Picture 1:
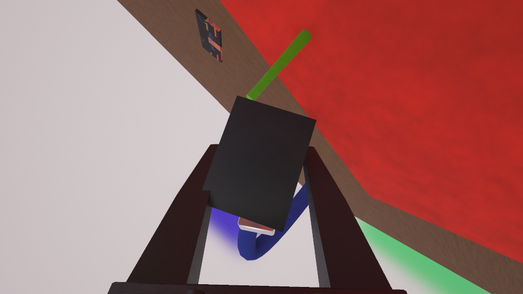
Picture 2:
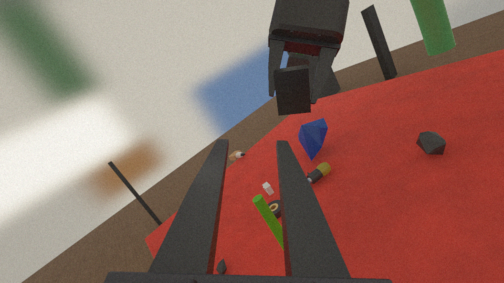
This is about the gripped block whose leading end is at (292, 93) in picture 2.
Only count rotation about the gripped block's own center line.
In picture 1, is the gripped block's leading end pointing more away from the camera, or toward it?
Away
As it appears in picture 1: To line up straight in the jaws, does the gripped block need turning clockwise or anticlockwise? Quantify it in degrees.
17° anticlockwise
